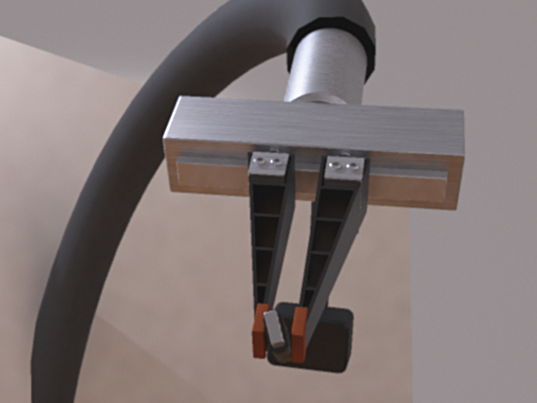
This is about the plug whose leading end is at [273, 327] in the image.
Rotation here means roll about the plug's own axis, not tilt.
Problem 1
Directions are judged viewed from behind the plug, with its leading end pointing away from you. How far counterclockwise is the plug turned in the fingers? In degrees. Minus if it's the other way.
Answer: -19.9
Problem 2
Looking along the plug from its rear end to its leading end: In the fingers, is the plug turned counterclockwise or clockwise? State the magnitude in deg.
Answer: clockwise, 19.9°
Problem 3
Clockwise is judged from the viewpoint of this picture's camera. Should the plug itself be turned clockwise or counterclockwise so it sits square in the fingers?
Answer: clockwise
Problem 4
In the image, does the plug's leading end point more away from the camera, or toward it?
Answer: toward
